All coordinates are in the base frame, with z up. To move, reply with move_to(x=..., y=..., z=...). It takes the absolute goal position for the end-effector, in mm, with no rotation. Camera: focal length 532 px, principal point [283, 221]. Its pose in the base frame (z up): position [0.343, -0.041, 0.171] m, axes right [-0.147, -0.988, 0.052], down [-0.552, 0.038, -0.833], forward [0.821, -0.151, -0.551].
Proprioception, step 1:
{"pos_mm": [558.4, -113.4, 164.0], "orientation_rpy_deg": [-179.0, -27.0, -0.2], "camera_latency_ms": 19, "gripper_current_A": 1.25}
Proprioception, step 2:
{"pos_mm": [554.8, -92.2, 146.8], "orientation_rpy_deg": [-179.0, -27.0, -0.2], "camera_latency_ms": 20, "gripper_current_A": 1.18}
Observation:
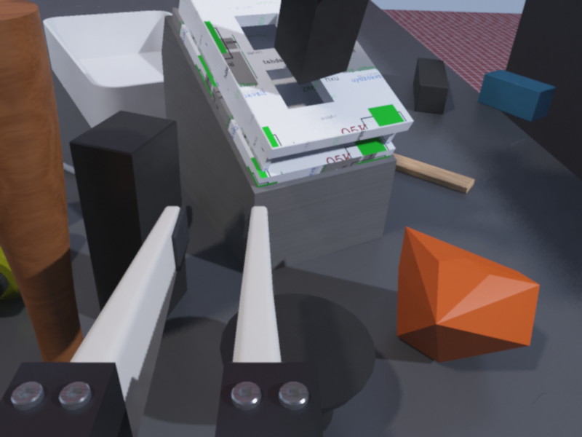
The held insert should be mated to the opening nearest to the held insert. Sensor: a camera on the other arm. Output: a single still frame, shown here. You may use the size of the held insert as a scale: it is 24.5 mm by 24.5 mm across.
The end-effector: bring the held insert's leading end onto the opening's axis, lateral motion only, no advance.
move_to(x=549.6, y=-90.0, z=144.8)
